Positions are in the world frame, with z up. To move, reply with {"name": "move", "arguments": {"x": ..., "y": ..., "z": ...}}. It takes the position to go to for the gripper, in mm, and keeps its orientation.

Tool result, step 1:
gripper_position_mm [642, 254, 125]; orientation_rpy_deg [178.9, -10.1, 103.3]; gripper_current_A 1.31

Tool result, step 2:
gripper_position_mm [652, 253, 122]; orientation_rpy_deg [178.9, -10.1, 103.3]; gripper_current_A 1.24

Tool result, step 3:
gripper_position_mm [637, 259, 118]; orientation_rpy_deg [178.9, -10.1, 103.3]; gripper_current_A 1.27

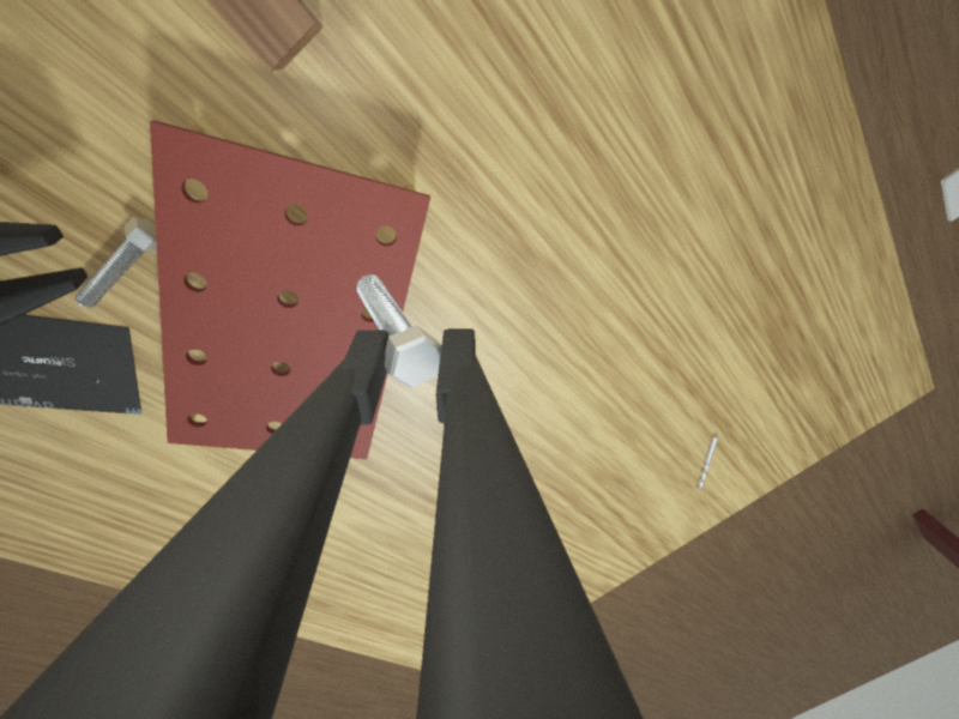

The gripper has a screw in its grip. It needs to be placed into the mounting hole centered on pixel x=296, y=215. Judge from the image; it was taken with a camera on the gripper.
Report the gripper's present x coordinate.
637 mm
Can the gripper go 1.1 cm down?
{"name": "move", "arguments": {"x": 637, "y": 259, "z": 107}}
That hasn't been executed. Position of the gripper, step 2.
[652, 253, 122]
